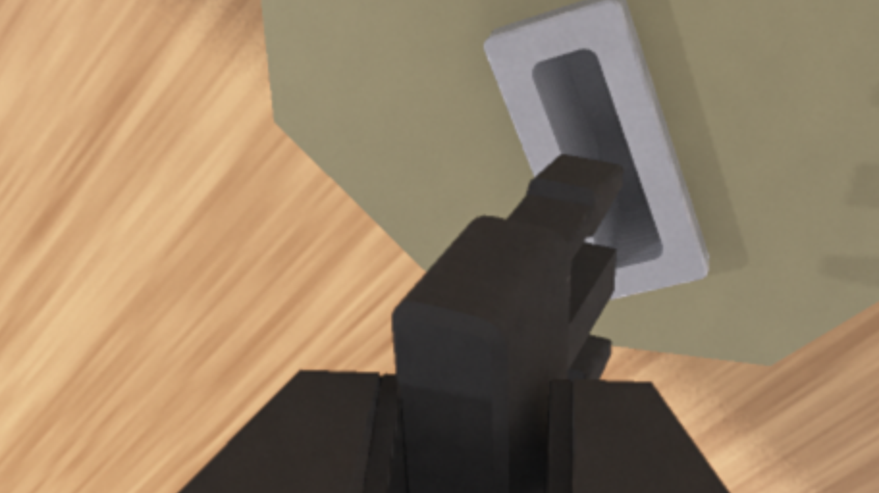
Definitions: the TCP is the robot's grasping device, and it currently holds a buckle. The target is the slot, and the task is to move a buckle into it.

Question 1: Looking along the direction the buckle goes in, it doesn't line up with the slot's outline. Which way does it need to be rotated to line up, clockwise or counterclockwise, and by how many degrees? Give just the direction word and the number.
counterclockwise 22

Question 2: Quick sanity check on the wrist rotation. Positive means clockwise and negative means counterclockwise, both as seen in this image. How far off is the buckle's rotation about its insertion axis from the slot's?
22°

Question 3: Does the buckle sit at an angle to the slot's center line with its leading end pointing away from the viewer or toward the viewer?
toward

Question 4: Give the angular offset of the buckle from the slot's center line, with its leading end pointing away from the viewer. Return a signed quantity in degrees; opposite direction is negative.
-6

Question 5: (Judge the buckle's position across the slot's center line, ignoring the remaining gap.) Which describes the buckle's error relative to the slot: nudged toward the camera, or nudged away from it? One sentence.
It's nudged away from the camera.

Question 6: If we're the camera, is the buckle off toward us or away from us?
away from us

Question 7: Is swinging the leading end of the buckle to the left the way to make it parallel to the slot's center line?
yes
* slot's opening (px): x=599, y=164
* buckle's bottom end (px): x=586, y=261
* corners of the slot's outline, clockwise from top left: x=527, y=65, x=593, y=44, x=667, y=256, x=605, y=271
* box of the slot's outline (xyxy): [527, 44, 667, 271]
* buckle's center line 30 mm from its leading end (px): x=480, y=422
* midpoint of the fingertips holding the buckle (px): x=478, y=424
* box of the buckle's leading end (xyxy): [553, 152, 623, 358]
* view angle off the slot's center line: 24°
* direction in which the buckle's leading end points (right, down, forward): [0.35, -0.52, 0.78]
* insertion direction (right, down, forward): [0.16, -0.49, 0.86]
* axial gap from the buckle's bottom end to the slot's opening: 21 mm
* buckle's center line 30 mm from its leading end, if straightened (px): x=540, y=416
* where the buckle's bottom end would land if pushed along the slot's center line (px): x=607, y=187
